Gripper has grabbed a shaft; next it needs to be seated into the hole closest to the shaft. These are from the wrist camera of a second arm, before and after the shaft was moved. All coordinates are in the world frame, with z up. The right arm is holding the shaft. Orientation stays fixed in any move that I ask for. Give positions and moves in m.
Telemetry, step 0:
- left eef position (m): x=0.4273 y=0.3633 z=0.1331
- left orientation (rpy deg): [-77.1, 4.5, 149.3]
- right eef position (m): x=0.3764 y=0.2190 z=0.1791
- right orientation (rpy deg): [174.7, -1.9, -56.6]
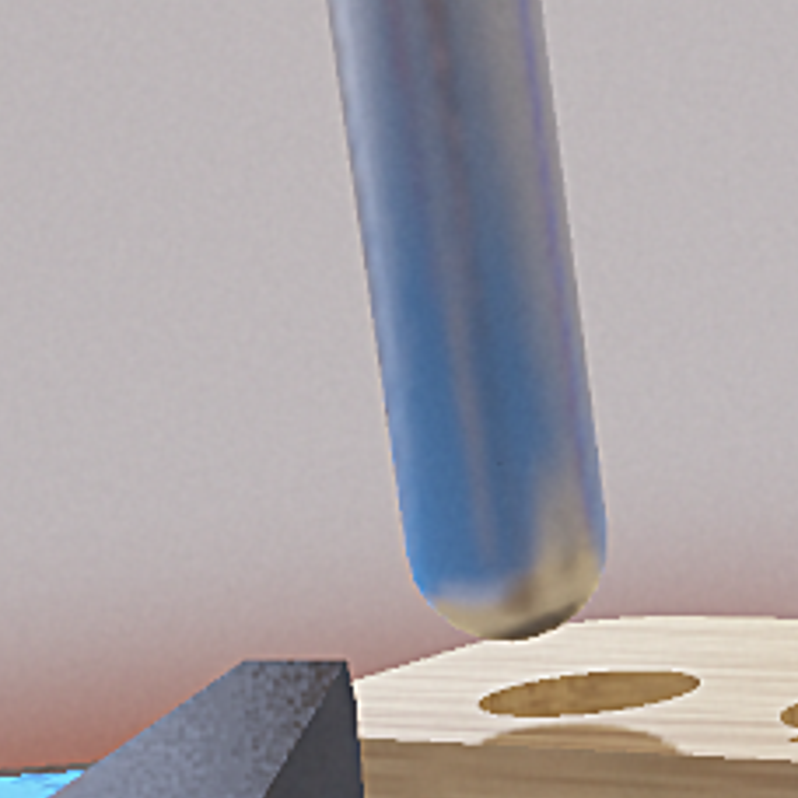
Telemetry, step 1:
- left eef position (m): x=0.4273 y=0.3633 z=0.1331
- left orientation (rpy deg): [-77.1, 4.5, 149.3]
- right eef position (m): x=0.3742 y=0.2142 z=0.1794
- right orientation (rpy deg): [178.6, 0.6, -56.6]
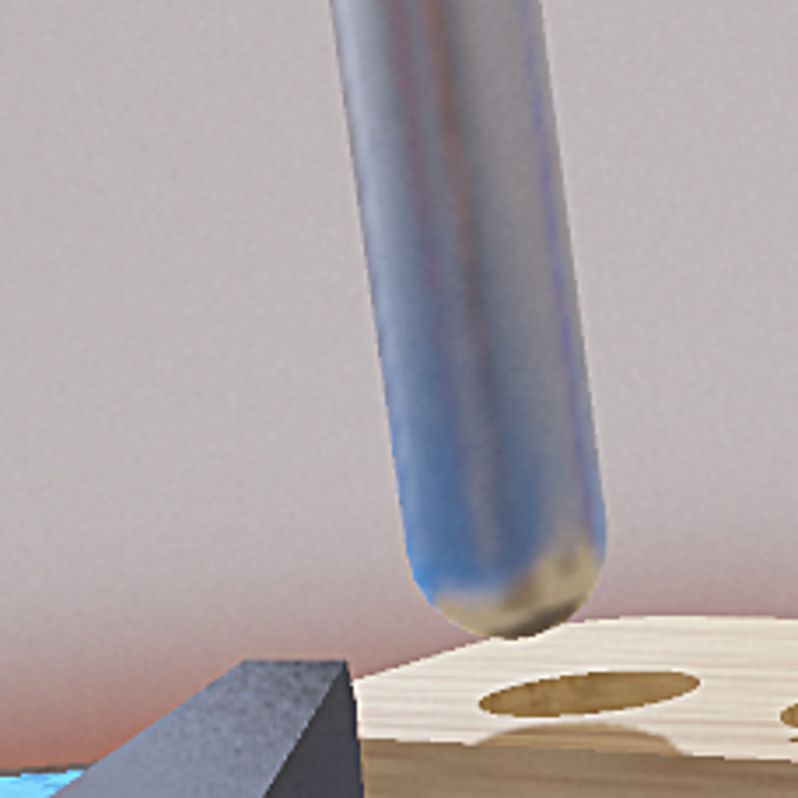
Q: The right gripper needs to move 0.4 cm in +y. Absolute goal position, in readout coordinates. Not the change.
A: x=0.3742 y=0.2182 z=0.1794
